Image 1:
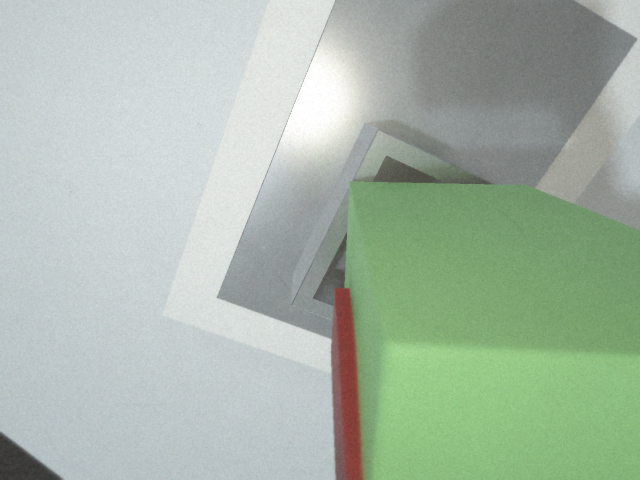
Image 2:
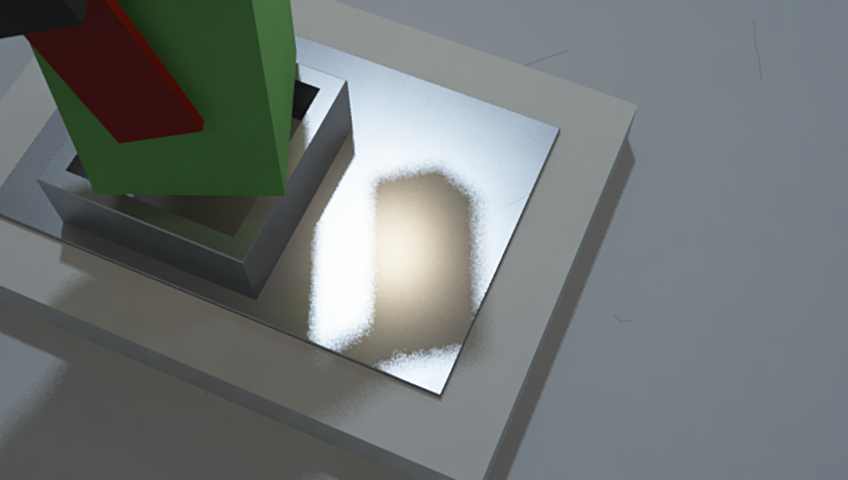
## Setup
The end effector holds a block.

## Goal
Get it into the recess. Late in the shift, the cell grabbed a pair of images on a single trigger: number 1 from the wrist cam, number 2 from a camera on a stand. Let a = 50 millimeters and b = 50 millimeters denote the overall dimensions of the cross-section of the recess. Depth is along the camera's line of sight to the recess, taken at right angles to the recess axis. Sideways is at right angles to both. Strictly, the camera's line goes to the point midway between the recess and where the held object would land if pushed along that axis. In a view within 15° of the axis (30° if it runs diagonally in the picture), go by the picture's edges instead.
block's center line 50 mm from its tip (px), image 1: (501,388)
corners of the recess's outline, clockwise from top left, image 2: (161,30), (320,88), (233,237), (65,170)
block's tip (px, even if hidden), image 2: (200,121)
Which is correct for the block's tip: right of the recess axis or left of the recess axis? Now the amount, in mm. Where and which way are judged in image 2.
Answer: right, 1.9 mm
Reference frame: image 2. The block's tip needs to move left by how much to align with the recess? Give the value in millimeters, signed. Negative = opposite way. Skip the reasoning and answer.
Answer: 1.9
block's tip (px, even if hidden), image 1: (425,261)
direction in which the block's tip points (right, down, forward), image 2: [-0.02, 0.52, 0.85]
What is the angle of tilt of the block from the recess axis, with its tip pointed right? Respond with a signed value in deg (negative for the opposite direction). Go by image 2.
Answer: -3
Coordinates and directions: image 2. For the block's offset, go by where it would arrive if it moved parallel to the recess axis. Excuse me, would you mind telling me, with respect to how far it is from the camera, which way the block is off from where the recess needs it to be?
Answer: Too near the camera
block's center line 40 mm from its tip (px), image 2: (173,14)
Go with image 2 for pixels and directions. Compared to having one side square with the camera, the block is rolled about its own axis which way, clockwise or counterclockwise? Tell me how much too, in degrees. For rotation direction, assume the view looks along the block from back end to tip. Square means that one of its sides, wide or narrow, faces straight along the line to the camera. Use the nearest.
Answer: clockwise, 18°
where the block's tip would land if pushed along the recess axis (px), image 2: (203,130)
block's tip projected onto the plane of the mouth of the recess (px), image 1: (421,255)
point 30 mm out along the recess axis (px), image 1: (457,319)
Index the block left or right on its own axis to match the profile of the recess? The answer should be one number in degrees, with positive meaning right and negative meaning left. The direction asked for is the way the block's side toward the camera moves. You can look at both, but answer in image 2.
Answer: -23
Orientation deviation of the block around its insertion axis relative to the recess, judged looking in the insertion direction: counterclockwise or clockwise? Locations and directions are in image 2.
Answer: counterclockwise
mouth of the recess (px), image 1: (418,262)
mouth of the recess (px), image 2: (195,128)
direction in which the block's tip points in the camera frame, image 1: [0.06, -0.34, 0.94]
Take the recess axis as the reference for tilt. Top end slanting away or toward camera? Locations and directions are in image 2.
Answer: away
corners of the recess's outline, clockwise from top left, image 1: (386,155), (533,223), (444,347), (312,298)
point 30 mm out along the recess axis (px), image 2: (171,60)
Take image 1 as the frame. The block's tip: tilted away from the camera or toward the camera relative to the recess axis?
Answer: away
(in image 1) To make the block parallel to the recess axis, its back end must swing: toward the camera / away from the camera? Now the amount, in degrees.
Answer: away, 4°
